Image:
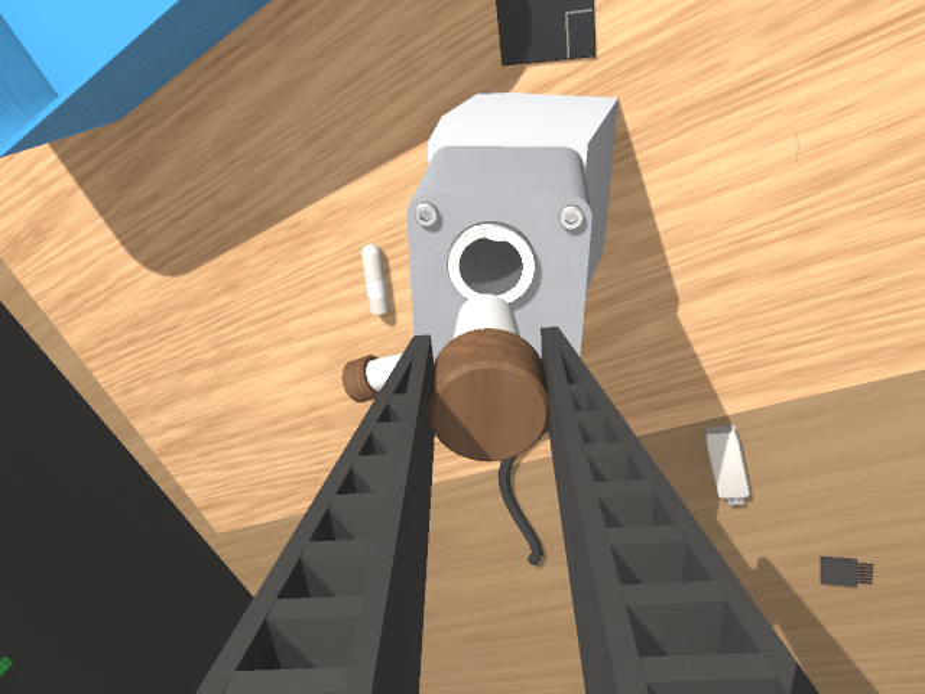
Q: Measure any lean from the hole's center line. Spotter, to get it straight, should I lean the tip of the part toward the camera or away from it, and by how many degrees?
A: Toward the camera, 2°
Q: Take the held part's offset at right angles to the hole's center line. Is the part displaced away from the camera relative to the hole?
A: Yes
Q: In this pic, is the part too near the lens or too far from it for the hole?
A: Too far
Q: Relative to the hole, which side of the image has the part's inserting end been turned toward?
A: Left
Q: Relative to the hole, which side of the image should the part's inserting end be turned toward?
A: Right
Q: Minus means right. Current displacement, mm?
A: -0.9 mm
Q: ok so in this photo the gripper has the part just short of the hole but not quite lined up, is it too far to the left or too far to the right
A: too far to the right
